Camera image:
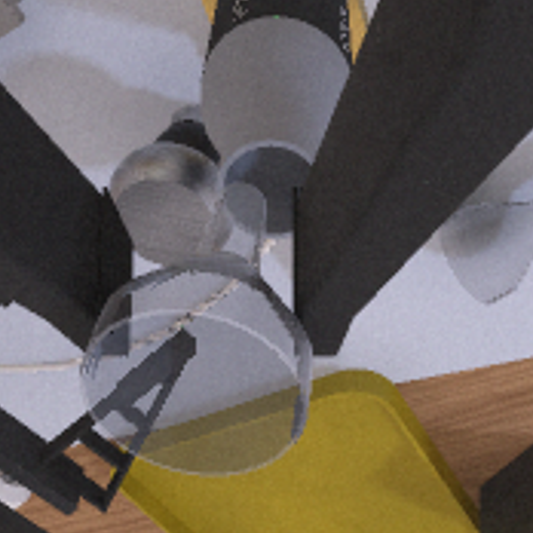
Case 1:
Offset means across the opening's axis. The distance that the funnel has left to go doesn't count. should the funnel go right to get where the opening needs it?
yes
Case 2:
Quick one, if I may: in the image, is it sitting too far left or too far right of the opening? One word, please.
left
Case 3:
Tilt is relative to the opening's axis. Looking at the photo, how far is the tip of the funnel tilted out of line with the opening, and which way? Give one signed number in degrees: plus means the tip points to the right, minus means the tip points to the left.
4°
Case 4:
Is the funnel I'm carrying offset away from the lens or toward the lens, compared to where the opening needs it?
It's offset toward the lens.
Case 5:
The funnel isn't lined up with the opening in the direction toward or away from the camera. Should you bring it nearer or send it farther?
Farther
